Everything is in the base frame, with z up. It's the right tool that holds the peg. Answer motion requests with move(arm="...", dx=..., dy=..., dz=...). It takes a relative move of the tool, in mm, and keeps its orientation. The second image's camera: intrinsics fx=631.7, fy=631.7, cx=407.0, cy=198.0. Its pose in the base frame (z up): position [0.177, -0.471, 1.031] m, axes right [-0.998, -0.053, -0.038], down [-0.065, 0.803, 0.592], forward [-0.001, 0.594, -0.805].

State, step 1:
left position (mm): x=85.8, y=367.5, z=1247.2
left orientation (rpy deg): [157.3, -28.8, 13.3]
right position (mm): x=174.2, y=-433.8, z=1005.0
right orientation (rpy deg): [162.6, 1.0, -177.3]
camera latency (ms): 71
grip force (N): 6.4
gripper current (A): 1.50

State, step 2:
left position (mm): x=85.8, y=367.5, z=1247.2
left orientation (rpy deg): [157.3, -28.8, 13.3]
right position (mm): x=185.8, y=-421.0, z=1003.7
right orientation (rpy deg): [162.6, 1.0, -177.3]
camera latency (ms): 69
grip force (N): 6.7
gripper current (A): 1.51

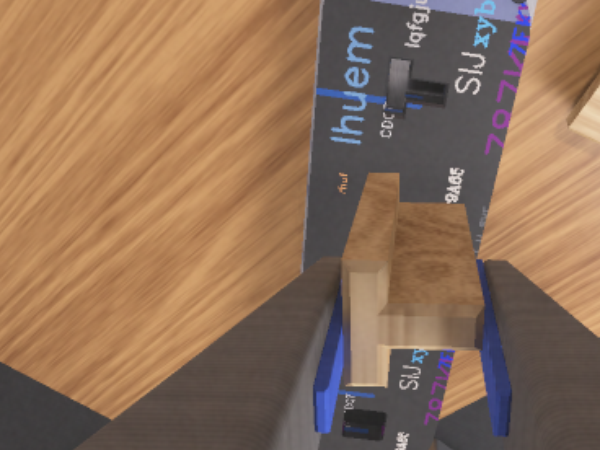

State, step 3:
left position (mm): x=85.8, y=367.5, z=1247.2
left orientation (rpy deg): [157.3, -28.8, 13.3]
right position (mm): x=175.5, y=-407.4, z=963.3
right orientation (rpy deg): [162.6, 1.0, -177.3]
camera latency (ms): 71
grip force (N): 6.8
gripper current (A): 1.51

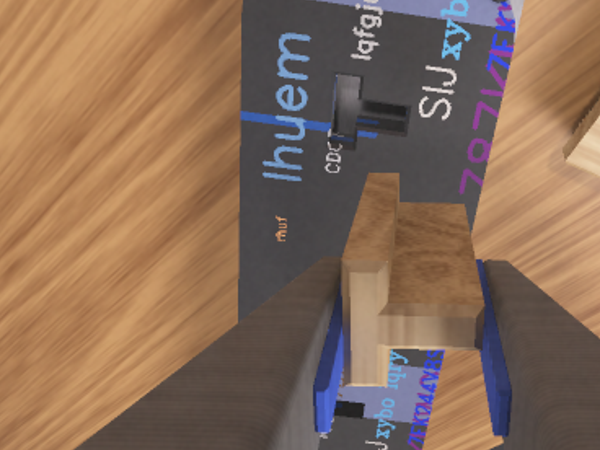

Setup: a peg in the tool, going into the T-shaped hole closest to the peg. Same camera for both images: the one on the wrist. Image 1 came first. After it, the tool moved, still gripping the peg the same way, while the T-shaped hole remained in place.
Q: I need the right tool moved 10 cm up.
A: move(arm="right", dx=0.0, dy=0.0, dz=100.0)
